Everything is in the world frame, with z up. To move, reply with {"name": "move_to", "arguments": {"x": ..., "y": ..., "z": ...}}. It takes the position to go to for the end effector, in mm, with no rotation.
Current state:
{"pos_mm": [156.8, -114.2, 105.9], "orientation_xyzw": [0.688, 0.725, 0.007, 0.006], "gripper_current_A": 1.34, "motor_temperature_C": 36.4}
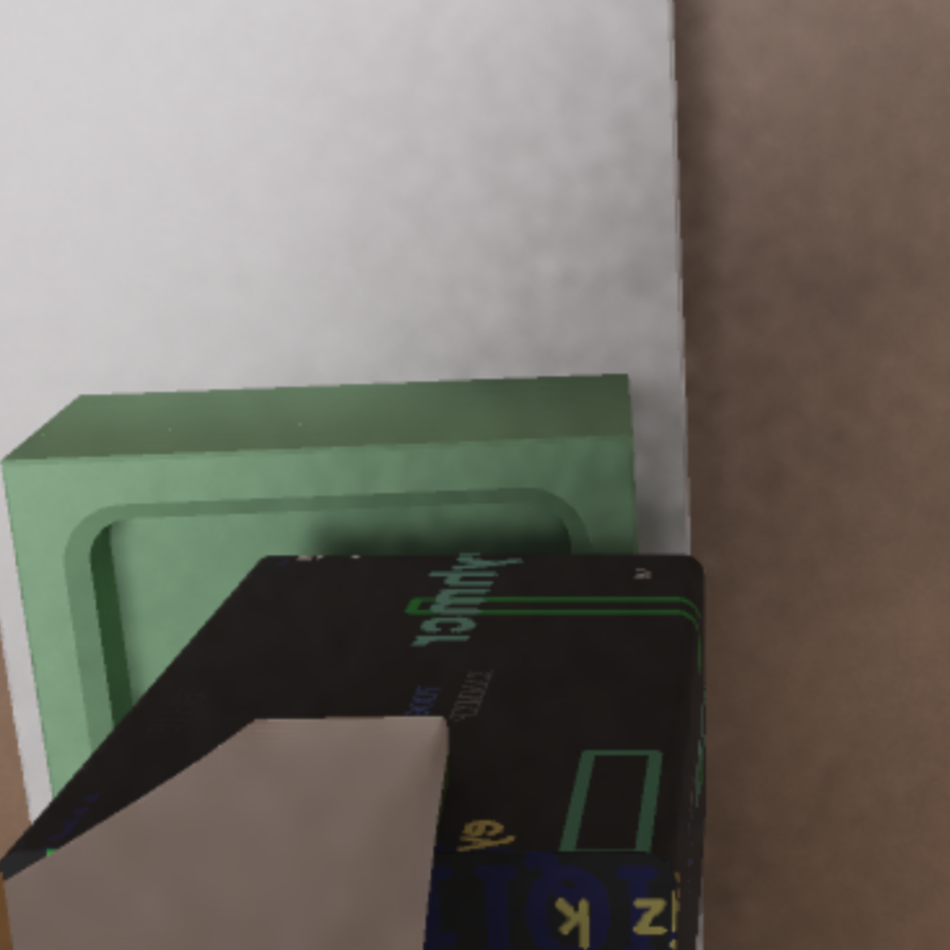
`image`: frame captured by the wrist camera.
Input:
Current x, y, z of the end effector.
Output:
[156.8, -114.2, 105.9]
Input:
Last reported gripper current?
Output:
1.34 A
